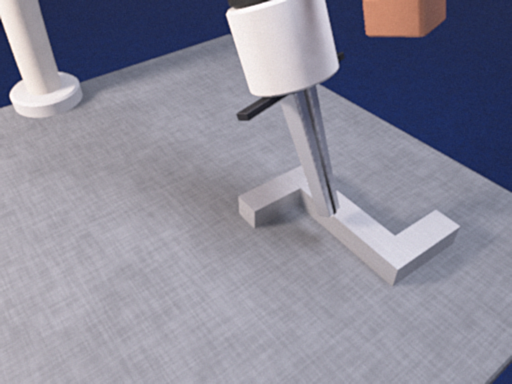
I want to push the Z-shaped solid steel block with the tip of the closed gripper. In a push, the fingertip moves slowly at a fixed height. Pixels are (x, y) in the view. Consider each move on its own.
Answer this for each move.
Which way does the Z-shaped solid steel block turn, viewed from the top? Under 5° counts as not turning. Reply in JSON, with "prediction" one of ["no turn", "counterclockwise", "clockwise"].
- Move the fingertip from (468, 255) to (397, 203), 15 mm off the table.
{"prediction": "counterclockwise"}
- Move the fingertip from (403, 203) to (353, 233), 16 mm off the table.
{"prediction": "clockwise"}
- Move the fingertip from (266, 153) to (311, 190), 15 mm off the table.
{"prediction": "no turn"}
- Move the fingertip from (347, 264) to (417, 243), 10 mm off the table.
{"prediction": "counterclockwise"}
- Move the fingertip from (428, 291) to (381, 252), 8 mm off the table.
{"prediction": "no turn"}
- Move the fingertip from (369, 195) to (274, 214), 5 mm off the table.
{"prediction": "counterclockwise"}
